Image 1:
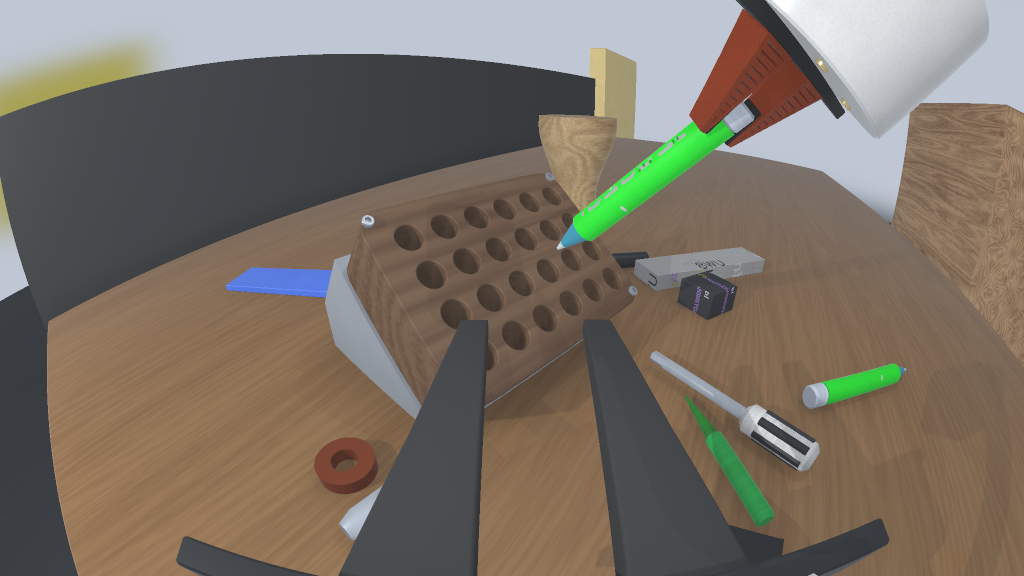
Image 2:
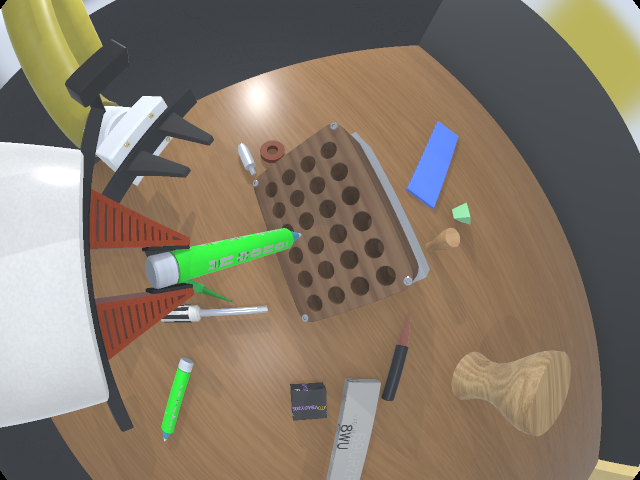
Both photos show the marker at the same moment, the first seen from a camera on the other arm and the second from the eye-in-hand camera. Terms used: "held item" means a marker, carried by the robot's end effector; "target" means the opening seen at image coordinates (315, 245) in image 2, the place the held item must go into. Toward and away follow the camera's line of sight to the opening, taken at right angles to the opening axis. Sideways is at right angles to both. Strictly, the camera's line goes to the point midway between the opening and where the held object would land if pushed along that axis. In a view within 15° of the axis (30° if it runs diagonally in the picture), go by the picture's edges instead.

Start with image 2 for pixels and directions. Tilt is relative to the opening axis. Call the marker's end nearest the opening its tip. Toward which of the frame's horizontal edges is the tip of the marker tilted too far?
Toward the top edge
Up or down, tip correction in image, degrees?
Down 8°
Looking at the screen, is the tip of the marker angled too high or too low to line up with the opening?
Too high
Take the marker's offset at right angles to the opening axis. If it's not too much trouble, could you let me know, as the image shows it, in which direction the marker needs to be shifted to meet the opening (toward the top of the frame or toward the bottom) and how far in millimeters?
Toward the bottom of the frame, 8.3 mm
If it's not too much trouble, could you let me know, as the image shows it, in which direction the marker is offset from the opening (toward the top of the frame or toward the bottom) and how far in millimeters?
Toward the top of the frame, 8.3 mm
